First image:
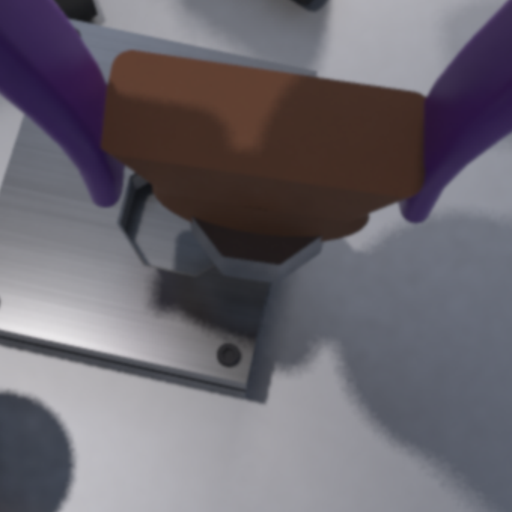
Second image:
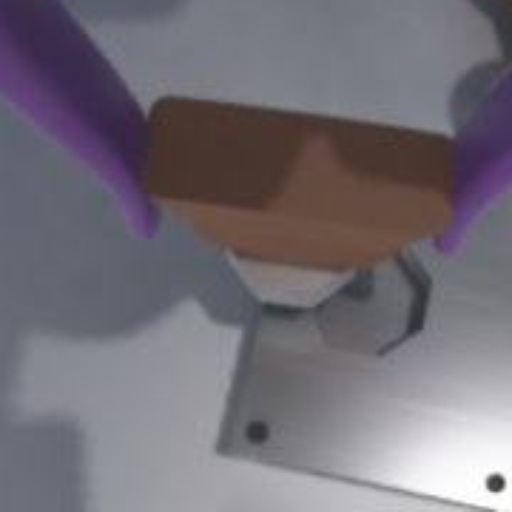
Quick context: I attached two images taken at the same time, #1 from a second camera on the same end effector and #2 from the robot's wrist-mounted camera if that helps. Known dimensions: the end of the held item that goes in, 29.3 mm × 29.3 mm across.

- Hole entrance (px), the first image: (184, 212)
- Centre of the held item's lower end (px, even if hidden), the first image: (259, 220)
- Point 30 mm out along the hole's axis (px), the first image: (176, 159)
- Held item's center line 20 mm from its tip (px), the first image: (262, 185)
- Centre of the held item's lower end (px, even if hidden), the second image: (294, 245)
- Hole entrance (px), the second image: (367, 291)
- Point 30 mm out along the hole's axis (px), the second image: (379, 253)
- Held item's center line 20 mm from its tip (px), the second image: (295, 215)
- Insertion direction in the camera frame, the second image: [-0.02, 0.21, 0.98]
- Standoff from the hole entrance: 13.3 mm
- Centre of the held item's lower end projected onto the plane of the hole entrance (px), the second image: (293, 262)
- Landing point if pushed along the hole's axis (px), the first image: (258, 241)

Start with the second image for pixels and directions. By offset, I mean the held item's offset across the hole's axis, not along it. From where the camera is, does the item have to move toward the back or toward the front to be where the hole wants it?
front

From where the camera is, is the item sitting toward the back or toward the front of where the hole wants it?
back

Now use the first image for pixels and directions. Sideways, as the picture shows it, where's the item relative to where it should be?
Too far right

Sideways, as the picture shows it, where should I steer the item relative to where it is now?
Further left
